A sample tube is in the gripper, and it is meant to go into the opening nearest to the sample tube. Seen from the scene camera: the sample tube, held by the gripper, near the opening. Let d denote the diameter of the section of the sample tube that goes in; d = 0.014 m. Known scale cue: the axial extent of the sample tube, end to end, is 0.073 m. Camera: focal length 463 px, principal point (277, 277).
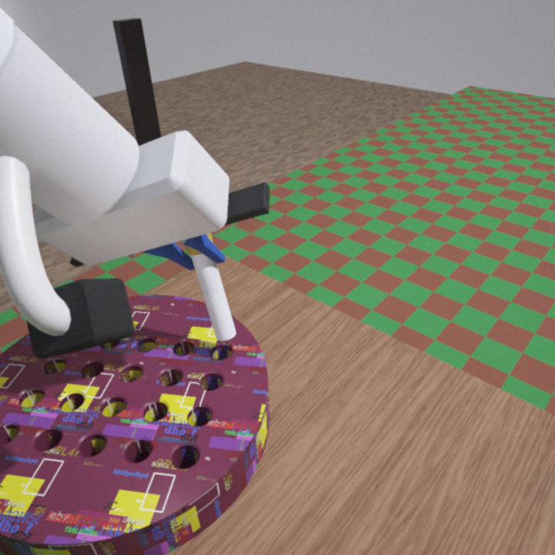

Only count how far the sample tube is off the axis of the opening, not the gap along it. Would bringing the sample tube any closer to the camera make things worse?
Yes
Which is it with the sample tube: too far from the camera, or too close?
Too close to the camera, 1.8 mm.
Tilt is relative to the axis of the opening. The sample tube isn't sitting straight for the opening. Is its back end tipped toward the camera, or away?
Away
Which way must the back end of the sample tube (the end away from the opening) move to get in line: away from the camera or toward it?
Toward it
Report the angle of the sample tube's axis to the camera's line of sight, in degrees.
62 degrees
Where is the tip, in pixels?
(226, 336)
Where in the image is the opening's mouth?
(221, 350)
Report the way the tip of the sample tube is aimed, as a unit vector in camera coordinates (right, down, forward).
[0.21, 0.90, 0.39]
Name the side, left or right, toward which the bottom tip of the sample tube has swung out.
right
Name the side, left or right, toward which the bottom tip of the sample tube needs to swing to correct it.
left
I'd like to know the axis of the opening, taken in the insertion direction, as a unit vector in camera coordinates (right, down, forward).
[0.02, 0.81, 0.58]
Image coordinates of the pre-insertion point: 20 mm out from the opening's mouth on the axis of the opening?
(218, 329)
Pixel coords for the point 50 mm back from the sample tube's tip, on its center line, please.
(206, 270)
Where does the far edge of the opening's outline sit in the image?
(220, 343)
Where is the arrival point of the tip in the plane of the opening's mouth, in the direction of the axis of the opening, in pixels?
(228, 351)
